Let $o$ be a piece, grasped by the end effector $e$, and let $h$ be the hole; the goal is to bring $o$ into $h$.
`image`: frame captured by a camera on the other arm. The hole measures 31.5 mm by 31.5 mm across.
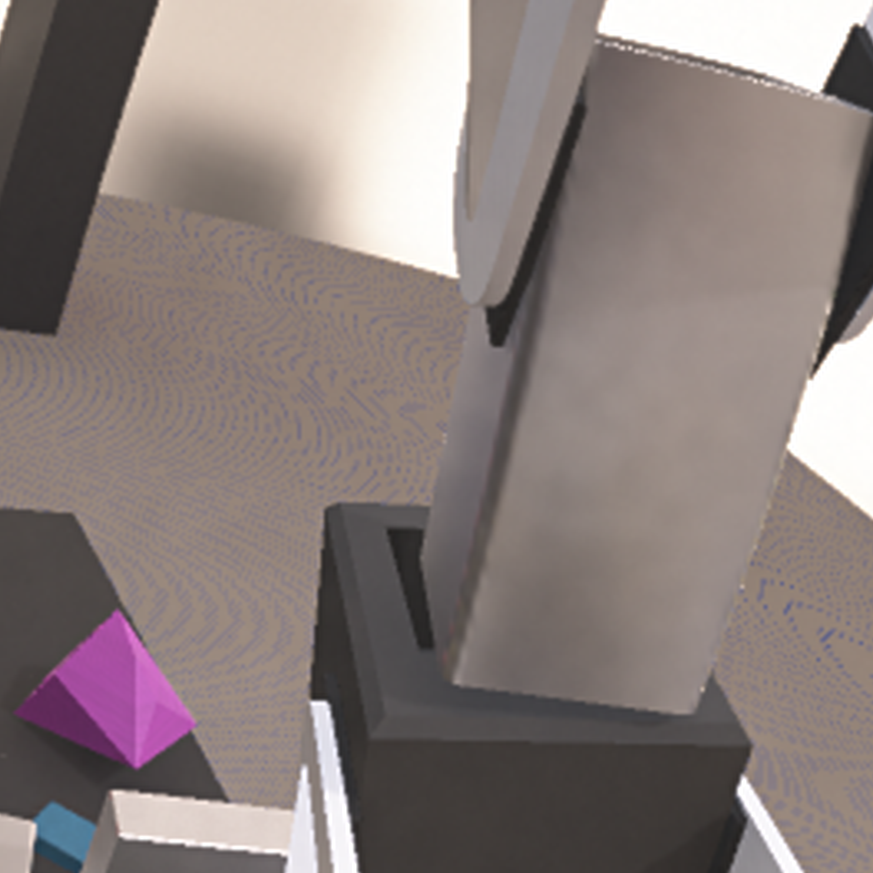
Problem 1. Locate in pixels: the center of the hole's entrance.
(521, 589)
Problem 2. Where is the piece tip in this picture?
(552, 627)
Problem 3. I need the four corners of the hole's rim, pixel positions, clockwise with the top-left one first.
(385, 526), (603, 537), (672, 662), (419, 654)
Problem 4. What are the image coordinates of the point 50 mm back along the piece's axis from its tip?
(658, 214)
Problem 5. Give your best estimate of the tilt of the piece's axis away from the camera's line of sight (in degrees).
61 degrees
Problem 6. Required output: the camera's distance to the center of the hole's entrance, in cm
16.1 cm
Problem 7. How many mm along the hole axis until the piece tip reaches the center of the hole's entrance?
3.2 mm
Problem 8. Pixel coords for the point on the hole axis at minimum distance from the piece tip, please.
(525, 568)
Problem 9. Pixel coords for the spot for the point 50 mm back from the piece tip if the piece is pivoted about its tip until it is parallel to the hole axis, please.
(627, 209)
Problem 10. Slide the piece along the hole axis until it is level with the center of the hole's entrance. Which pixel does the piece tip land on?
(547, 649)
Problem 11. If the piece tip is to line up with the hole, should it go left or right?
Left
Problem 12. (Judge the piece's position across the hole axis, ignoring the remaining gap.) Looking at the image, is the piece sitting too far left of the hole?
No
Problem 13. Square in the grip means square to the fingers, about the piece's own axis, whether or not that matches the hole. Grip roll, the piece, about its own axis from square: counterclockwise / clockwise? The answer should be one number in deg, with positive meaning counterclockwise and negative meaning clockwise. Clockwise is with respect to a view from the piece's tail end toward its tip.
-4
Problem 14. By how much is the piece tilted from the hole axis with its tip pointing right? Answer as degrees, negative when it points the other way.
-4
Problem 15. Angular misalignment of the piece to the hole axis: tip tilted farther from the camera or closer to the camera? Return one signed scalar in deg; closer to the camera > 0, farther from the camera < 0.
1
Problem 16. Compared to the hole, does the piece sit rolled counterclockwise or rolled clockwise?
Clockwise
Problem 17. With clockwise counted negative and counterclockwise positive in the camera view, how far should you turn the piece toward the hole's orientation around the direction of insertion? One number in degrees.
+4°
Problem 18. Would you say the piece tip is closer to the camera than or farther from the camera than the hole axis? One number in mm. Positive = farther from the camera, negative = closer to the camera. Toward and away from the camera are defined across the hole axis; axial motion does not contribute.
-13.1
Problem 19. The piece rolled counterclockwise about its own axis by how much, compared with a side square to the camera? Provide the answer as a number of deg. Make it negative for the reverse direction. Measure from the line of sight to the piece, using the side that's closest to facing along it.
18
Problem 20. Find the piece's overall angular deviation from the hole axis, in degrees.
4 degrees
